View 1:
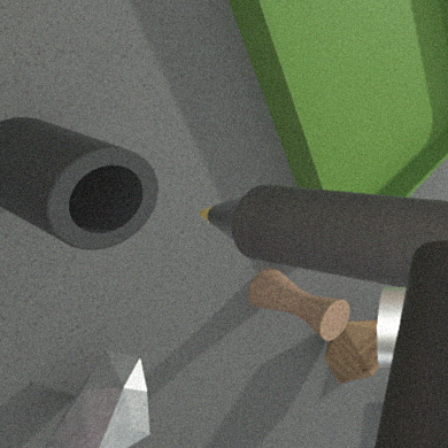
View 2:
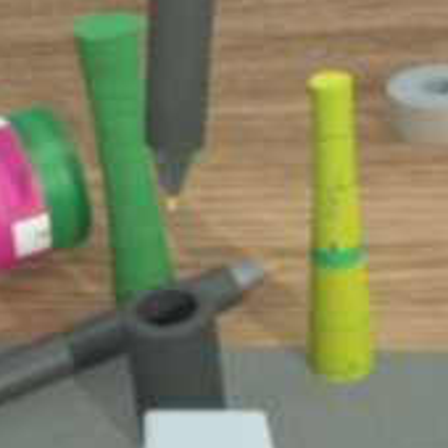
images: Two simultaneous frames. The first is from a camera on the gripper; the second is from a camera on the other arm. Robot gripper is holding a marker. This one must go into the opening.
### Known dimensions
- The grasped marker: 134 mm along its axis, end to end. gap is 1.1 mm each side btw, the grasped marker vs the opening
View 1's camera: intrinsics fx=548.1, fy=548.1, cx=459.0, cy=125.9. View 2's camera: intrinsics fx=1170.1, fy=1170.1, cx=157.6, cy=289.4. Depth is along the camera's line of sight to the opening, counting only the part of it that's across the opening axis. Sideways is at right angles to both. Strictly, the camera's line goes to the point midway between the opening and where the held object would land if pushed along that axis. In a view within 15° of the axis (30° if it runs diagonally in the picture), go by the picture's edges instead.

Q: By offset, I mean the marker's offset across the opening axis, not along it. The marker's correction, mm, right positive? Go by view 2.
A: -4.6 mm
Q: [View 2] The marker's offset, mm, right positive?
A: 4.6 mm
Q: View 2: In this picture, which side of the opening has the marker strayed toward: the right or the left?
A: It has strayed toward the right.
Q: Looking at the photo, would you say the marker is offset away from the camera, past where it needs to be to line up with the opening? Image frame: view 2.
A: No
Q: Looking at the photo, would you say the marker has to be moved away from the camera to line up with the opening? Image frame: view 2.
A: Yes
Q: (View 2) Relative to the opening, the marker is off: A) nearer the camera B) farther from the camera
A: A
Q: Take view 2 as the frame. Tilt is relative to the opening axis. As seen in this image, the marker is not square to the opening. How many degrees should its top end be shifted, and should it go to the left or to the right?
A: 8.8 degrees, to the left
